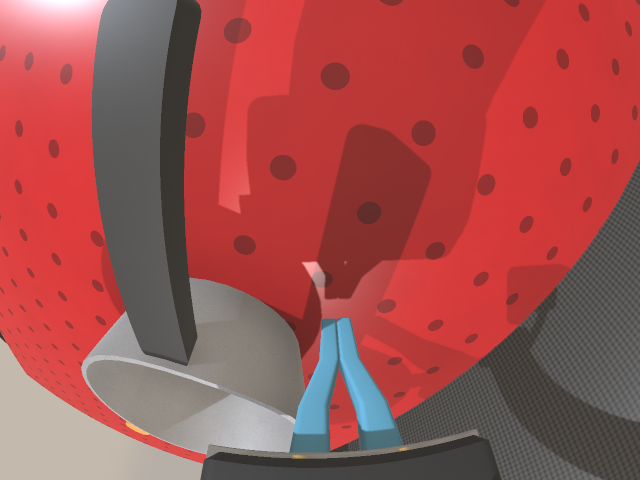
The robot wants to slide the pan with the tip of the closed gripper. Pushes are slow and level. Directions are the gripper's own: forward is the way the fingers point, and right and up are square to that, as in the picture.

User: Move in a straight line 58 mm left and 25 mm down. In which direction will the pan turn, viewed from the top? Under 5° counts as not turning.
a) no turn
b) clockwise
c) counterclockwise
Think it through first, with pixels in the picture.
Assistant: The push goes from (336, 325) to (242, 350).
In the picture, it goes mostly left.
The center of mass is at (203, 368). Projected to the push's height, it's at (206, 358).
The push's line passes through the center of mass.
Pushing left, through the center of mass, slides it with almost no turn.
Answer: a
